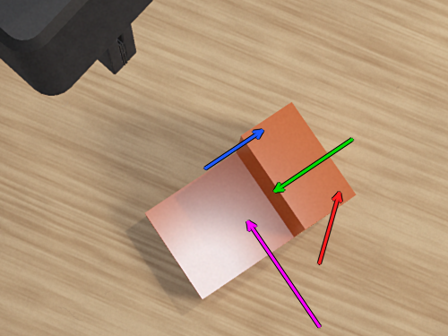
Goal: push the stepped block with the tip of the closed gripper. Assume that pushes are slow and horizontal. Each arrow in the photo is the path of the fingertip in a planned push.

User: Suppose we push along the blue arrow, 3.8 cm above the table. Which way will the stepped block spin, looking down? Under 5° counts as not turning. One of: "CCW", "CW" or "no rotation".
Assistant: CW
